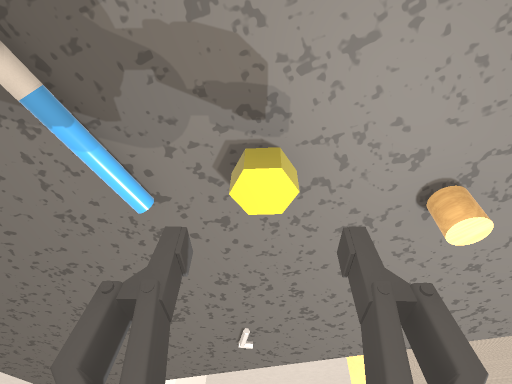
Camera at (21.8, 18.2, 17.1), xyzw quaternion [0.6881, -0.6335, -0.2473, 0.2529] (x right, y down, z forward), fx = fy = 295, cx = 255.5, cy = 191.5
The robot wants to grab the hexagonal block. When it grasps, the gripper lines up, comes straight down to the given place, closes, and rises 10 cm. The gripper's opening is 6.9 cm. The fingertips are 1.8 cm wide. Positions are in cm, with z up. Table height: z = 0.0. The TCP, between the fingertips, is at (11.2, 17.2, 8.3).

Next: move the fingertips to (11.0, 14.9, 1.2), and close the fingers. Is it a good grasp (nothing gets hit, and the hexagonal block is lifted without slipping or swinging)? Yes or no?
No

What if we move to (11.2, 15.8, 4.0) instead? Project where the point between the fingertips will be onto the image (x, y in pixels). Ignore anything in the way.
(287, 182)

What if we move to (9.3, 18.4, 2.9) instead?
(242, 190)

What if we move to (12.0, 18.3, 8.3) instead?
(241, 226)

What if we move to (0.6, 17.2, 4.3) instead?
(251, 285)

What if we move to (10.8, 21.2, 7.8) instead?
(181, 230)

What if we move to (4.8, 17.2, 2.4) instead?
(256, 232)

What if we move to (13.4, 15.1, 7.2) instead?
(315, 190)

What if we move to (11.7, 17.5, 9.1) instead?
(257, 245)
